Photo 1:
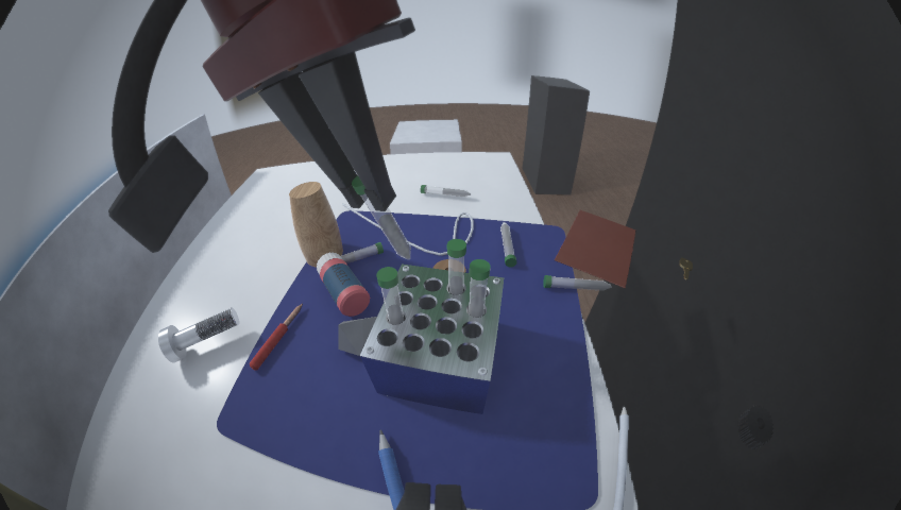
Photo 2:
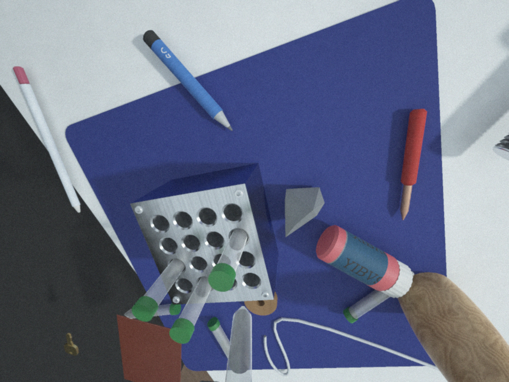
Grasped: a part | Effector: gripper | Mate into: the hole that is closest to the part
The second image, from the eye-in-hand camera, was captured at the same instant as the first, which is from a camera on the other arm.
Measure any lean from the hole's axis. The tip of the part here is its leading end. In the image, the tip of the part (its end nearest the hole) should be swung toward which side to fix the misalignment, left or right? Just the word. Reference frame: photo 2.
right
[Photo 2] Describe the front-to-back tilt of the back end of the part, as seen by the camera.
Leaning toward the camera
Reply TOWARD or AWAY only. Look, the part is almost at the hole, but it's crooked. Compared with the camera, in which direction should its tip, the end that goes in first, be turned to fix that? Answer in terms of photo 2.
TOWARD
